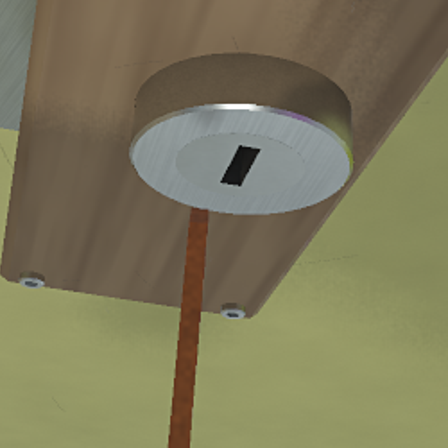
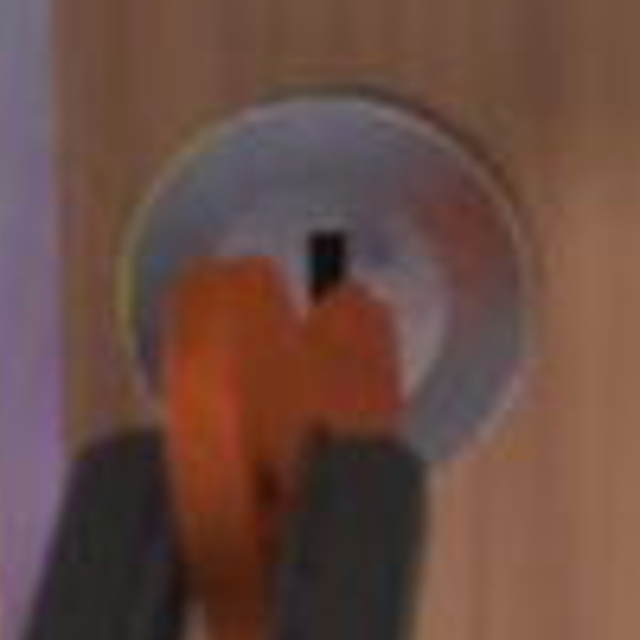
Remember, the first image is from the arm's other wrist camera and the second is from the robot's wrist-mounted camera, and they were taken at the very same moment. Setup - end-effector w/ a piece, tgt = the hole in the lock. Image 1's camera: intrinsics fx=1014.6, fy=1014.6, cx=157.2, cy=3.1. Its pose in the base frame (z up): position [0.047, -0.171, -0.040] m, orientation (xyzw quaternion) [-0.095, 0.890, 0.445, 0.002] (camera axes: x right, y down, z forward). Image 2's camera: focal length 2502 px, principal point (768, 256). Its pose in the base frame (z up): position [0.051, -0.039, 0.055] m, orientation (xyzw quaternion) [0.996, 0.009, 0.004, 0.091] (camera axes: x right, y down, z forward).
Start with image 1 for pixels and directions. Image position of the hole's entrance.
(239, 166)
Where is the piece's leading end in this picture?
(200, 213)
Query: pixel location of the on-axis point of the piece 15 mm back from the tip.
(187, 350)
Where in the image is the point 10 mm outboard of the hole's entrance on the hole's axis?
(236, 248)
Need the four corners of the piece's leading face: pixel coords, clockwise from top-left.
(191, 207), (209, 209), (208, 219), (191, 217)
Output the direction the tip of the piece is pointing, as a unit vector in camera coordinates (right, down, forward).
[0.11, -0.81, 0.57]
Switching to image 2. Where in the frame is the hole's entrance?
(327, 304)
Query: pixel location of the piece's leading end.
(380, 326)
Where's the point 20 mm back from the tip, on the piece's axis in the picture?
(327, 394)
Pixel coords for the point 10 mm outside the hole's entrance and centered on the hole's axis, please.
(298, 339)
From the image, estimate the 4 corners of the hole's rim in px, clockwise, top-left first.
(306, 228), (347, 229), (347, 378), (307, 377)
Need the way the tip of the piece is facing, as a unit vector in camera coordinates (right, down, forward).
[-0.02, -0.14, 0.99]
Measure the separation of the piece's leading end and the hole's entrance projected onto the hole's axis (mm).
6.6 mm
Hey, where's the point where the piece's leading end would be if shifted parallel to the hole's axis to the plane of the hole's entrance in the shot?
(395, 304)
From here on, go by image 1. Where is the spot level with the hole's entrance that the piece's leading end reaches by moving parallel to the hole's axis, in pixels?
(203, 160)
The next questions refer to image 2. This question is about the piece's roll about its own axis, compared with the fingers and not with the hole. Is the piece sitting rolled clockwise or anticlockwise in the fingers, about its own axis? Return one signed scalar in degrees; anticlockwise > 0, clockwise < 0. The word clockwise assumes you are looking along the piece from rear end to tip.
11
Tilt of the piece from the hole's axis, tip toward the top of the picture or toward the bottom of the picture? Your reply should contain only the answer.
down
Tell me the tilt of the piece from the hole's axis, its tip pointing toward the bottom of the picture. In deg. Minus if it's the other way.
2
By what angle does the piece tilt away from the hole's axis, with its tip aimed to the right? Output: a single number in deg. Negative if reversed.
-1
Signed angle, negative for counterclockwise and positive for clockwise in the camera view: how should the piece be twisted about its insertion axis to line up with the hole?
11°
